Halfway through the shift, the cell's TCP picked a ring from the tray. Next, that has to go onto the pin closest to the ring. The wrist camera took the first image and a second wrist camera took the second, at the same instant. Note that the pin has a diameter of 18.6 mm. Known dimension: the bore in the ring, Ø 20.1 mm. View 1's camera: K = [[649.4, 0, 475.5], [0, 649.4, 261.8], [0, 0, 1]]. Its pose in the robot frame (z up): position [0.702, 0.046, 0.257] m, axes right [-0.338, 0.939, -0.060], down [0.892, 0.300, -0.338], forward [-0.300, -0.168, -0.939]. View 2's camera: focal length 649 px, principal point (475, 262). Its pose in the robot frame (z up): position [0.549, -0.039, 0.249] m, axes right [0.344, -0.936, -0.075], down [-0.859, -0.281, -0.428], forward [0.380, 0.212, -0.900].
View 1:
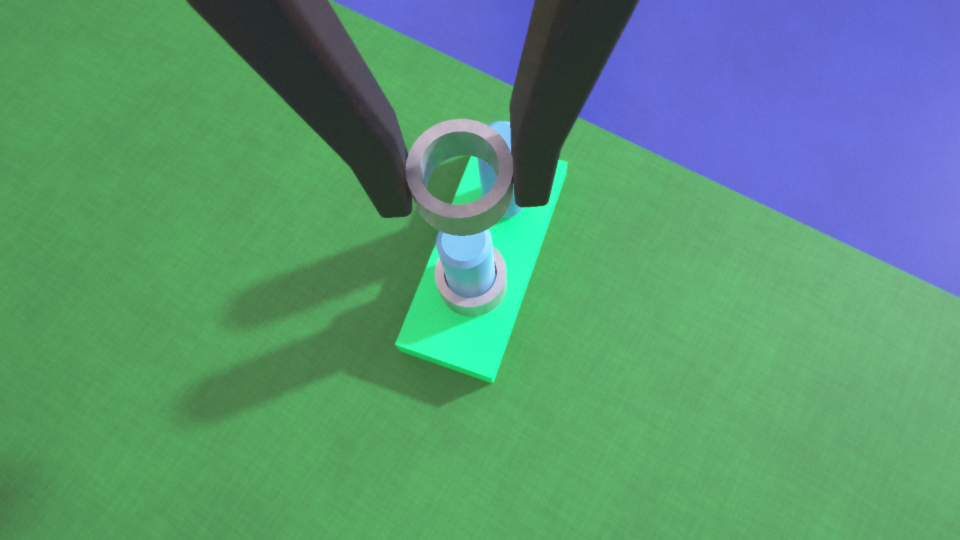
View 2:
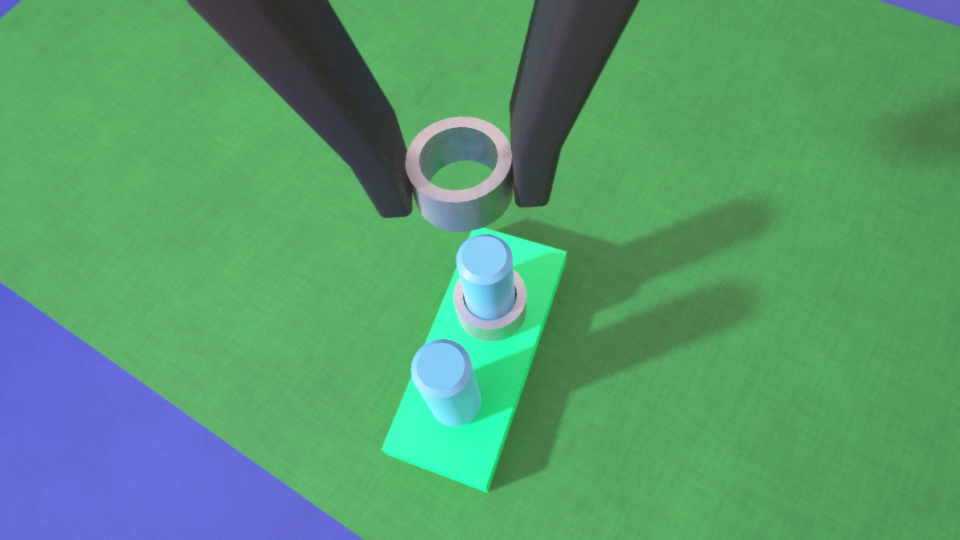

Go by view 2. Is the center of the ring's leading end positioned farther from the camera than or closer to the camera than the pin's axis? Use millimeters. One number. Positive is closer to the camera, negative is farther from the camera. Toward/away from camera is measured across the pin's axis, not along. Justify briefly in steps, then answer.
View 2: leading end at (463, 190), pin at (484, 256)
View 1: leading end at (463, 189), pin at (463, 240)
Let g be the gap along the axis, d the offset away from view 2's camera, and s the offset to the right in view 2
s ≈ -2.8 mm
In view 2 it looks 18.5 mm out along the axis: 0.44 g + 0.9 d + 0.01 s = 18.5
In view 1 it looks 13.6 mm out along the axis: 0.38 g - 0.92 d + 0.05 s = 13.6
Solving: g = 39.4 mm, d = 1.3 mm
So: -1.3
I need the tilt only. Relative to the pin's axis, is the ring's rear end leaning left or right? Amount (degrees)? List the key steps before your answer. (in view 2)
Leading end at (463, 190)
10 mm back along its center line: (460, 167)
If it were straight, that would be at (460, 169)
The difference has a component of 0.0 px left
At about 3.88 px/mm, that's 0.0 / 3.88 = 0.0 mm
Its rear end leans asin(0.0 / 10) = 0° that way
So: 0°
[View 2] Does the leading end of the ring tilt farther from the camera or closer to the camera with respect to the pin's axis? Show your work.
Leading end at (463, 190)
10 mm back along its center line: (460, 167)
If it were straight, that would be at (460, 169)
The difference has a component of 2.0 px farther from the camera
At about 3.24 px/mm, that's 2.0 / 3.24 = 0.6 mm
Its rear end leans asin(0.6 / 10) = 3° that way, so its leading end points closer to the camera
So: Closer
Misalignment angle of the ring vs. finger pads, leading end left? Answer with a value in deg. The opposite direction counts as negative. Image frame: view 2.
-1
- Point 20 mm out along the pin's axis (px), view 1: (458, 215)
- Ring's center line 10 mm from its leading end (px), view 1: (460, 174)
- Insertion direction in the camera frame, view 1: [0.06, 0.34, 0.94]
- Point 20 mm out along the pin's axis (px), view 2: (479, 226)
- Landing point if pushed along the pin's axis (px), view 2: (475, 254)
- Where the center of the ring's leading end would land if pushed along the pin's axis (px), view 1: (472, 242)
